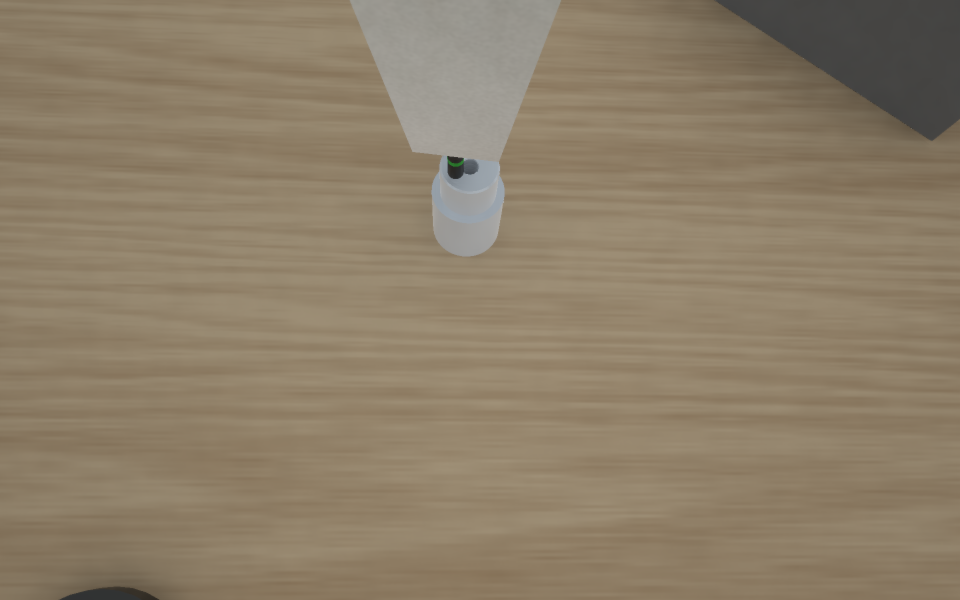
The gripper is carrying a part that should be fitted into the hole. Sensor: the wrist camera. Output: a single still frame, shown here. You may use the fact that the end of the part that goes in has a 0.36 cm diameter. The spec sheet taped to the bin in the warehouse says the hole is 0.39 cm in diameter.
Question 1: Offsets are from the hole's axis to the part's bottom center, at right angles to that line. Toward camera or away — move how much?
2.4 mm away from the camera.

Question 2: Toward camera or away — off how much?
2.4 mm toward the camera.

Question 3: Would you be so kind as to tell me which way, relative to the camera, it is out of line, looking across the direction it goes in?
Toward the camera

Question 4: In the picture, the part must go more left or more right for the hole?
More right

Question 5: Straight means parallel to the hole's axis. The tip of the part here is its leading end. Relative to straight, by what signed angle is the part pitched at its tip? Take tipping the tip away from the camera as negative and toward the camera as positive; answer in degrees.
-6°

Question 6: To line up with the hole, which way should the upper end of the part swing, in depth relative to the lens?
Away from the lens
